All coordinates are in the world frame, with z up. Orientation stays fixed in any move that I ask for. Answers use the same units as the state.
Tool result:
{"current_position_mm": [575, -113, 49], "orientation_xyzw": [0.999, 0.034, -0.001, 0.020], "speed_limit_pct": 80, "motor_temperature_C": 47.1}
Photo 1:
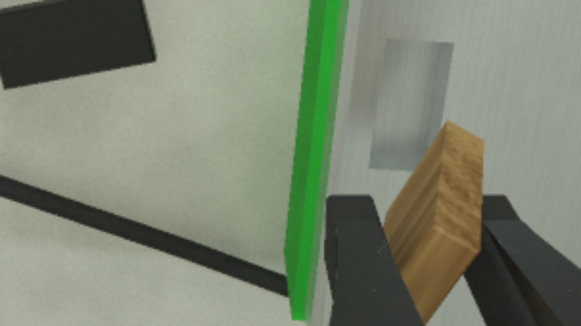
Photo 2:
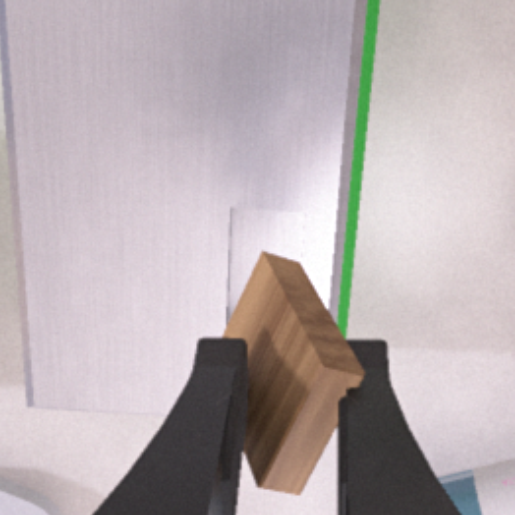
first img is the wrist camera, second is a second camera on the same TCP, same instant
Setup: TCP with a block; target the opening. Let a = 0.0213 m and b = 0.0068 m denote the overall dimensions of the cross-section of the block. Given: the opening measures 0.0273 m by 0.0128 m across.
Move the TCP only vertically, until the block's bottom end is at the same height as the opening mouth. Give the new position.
[575, -113, 31]
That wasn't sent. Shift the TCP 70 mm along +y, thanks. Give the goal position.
[575, -43, 49]
